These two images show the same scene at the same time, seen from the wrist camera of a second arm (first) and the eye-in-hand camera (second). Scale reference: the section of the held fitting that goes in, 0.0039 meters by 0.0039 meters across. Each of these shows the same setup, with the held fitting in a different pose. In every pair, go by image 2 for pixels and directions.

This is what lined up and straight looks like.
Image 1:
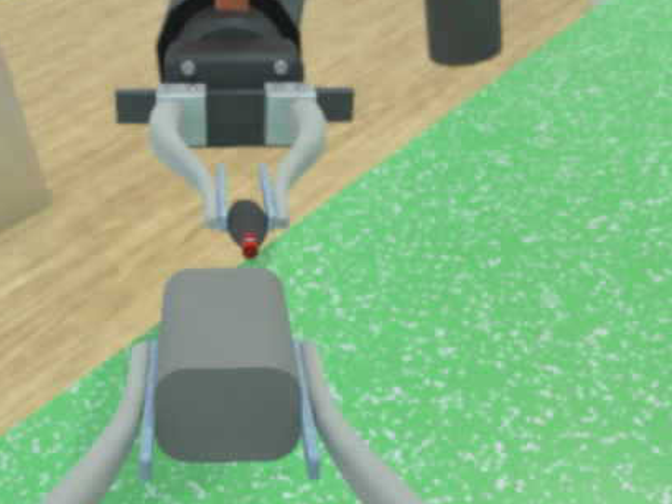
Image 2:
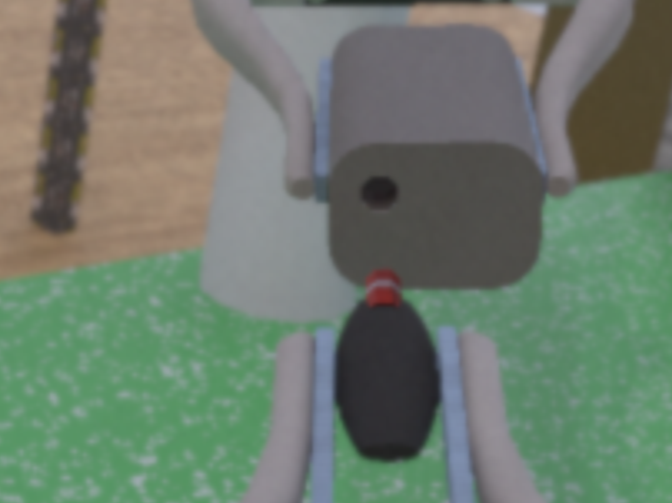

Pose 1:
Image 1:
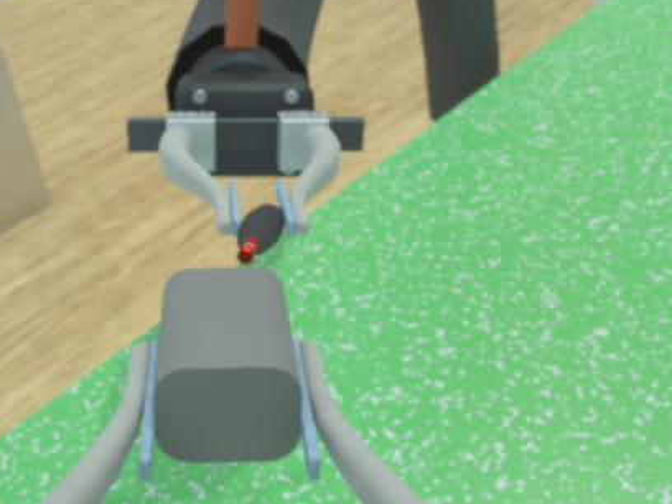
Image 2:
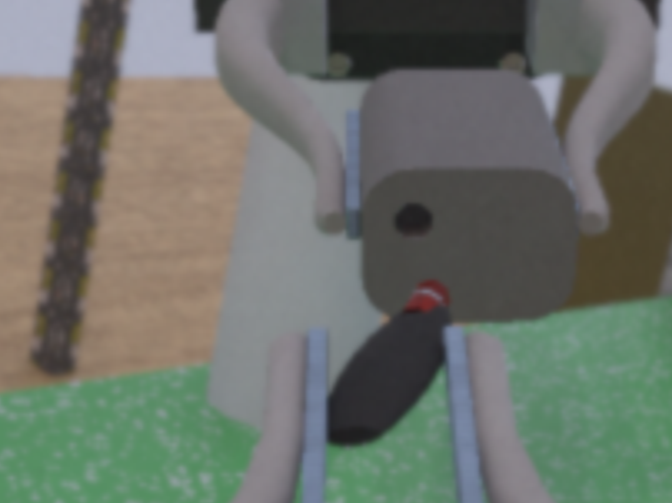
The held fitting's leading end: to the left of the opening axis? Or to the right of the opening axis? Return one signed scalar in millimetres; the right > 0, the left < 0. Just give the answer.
+1.4
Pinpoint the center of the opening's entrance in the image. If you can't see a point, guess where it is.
(413, 221)

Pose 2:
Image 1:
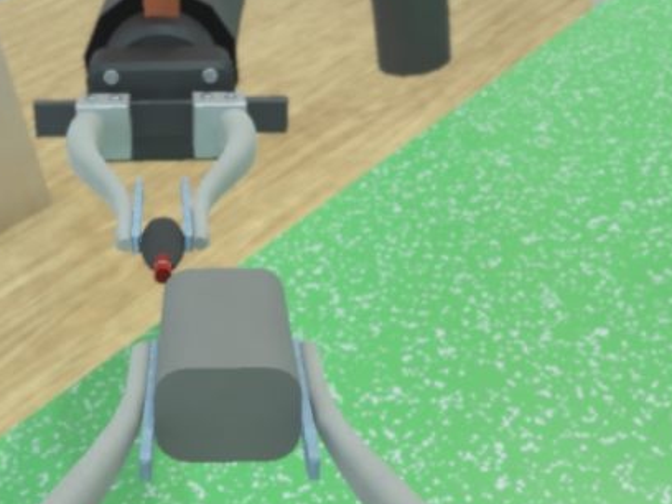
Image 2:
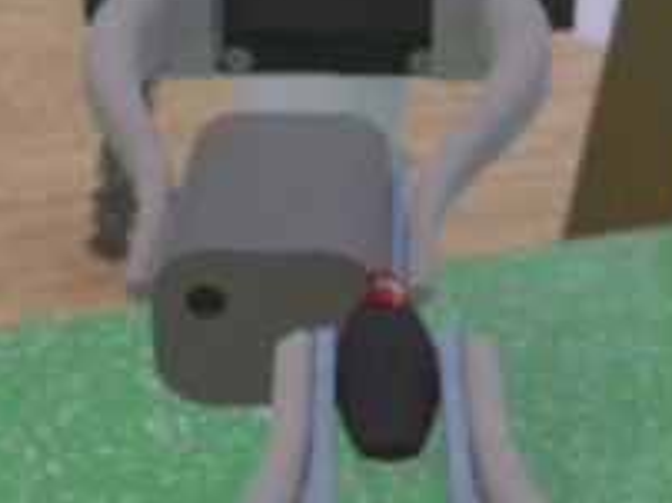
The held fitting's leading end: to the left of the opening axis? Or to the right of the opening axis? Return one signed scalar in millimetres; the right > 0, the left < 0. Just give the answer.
+19.3
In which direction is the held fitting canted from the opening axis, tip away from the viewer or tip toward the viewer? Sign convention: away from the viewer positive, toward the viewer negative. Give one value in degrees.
0
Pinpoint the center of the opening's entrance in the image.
(206, 303)

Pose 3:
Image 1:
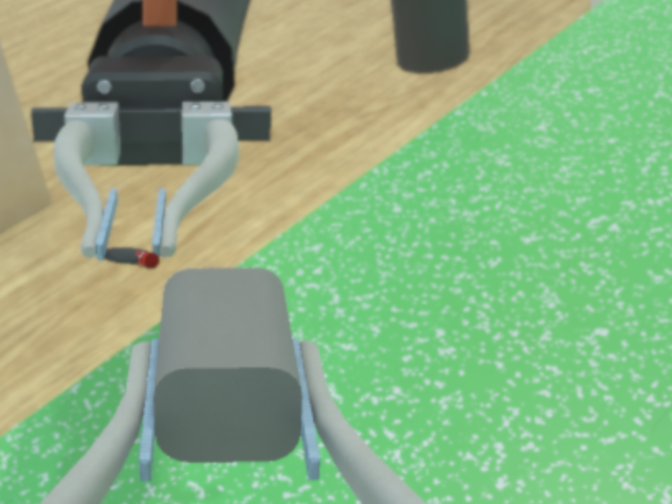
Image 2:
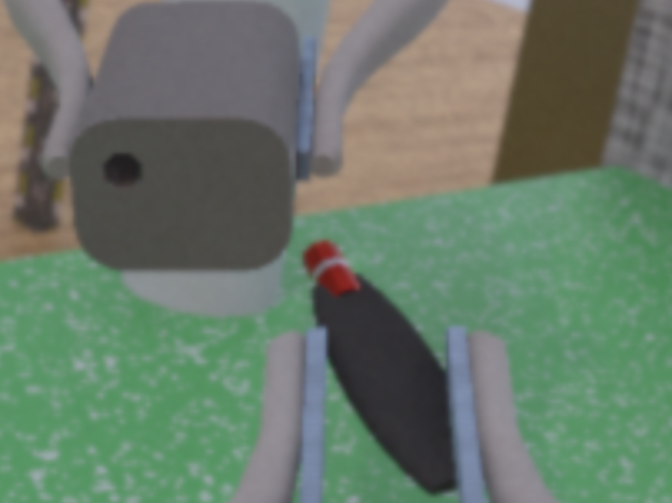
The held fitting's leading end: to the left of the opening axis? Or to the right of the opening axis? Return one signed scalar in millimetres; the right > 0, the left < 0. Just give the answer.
+23.3
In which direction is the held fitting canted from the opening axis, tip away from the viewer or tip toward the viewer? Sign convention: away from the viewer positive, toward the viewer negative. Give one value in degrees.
-15
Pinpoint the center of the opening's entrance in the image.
(122, 171)

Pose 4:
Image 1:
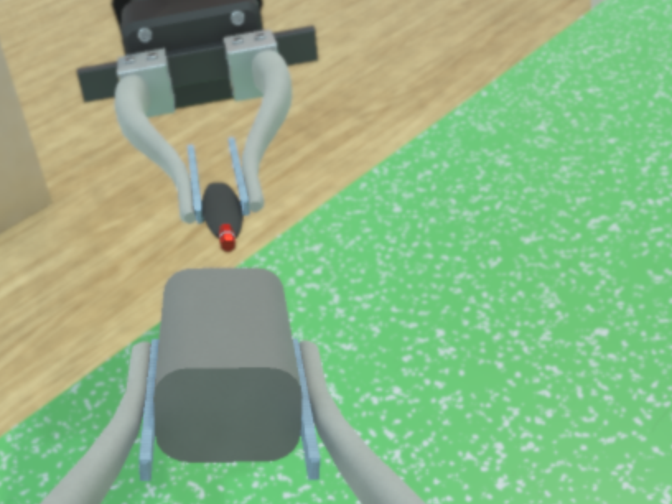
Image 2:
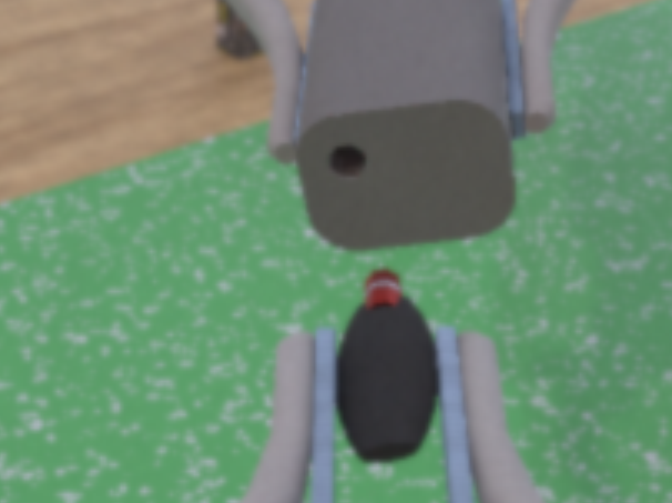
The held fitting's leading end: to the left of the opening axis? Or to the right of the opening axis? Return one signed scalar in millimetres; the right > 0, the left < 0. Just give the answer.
+5.1
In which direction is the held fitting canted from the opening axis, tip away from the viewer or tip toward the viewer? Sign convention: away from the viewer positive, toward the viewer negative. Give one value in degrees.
+7
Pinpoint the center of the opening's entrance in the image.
(347, 161)

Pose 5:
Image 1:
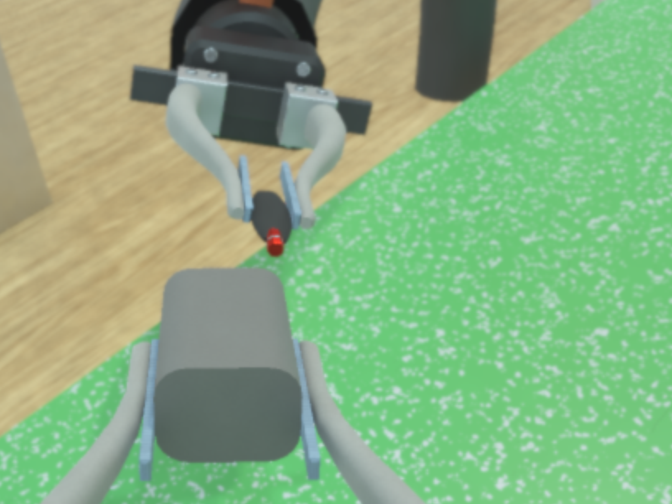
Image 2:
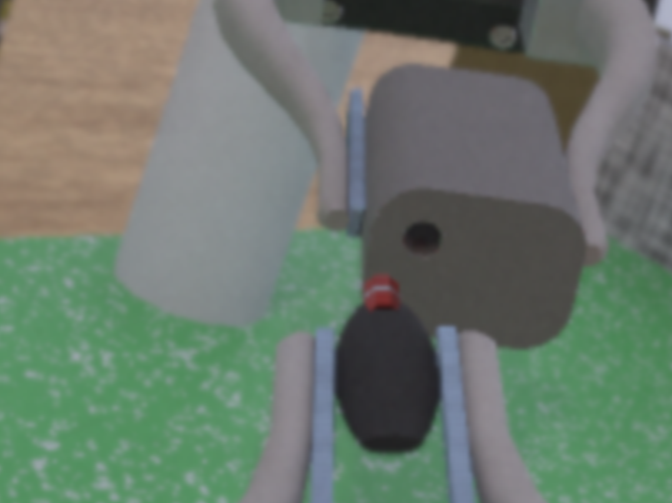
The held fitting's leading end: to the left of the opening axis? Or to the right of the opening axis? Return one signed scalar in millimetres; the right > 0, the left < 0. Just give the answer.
-5.1
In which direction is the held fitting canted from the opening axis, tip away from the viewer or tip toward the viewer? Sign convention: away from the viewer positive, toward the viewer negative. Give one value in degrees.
+3
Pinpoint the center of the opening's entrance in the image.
(422, 239)
